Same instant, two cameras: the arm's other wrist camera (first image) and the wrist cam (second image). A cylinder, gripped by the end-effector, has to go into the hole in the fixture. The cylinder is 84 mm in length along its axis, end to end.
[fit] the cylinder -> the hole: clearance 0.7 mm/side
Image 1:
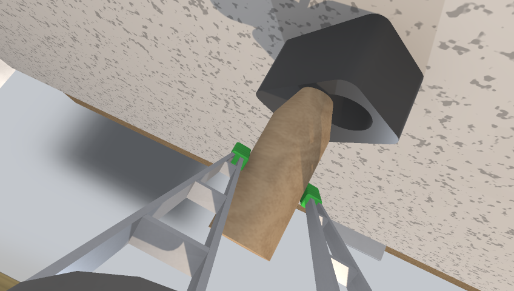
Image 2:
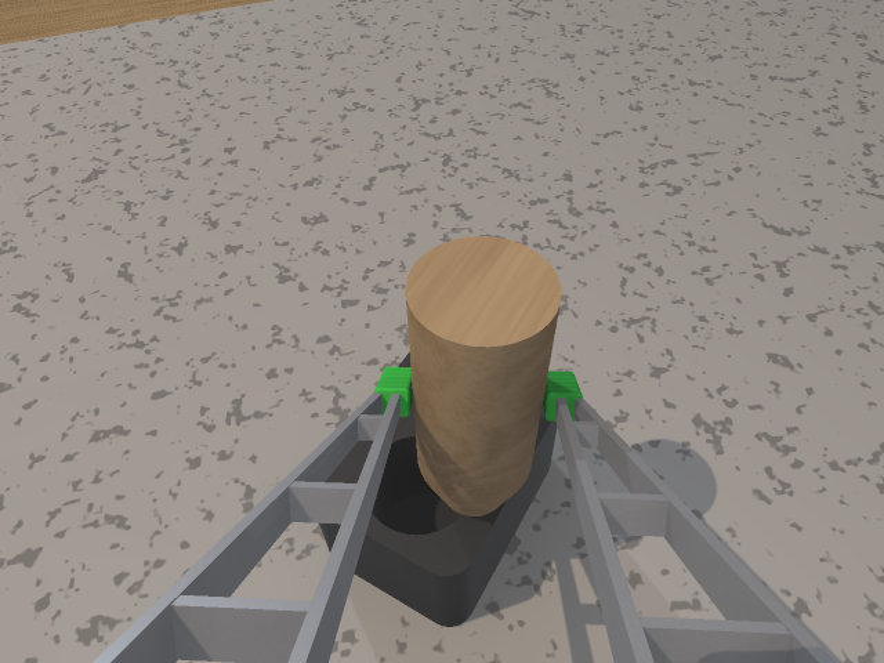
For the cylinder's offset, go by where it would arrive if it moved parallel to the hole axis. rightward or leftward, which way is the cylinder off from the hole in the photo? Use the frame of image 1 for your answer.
leftward

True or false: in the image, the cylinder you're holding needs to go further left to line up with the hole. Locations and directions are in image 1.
False

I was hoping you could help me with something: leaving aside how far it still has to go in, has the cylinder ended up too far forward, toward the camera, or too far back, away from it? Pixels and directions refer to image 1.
forward
